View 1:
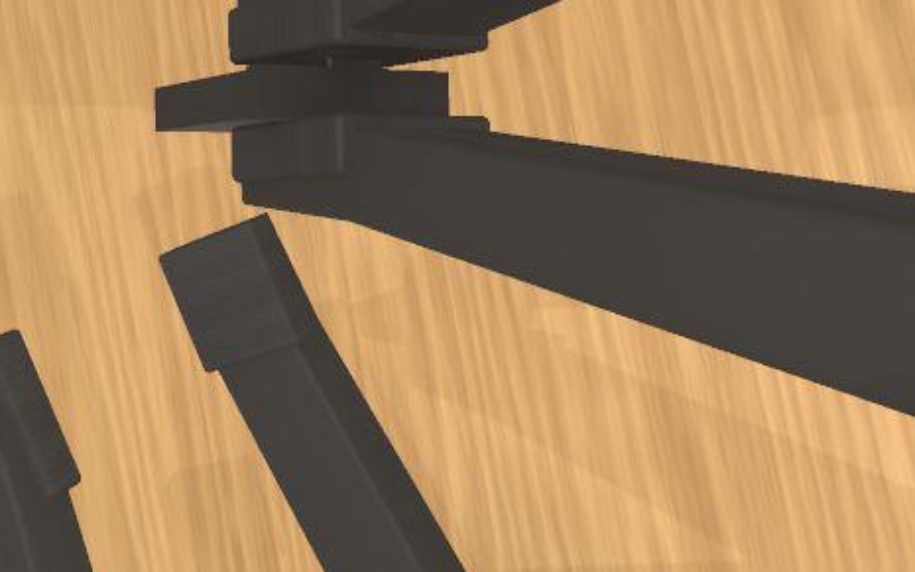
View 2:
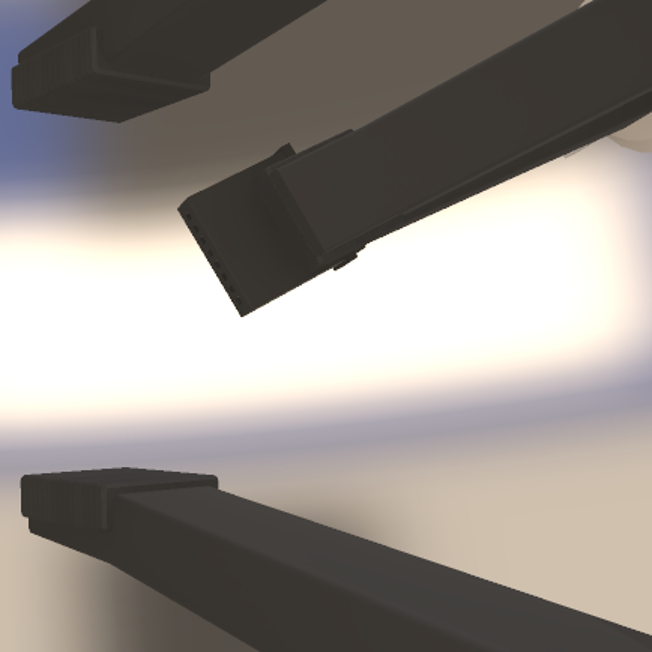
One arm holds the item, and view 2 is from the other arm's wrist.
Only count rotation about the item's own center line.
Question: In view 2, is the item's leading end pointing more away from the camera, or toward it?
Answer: Toward
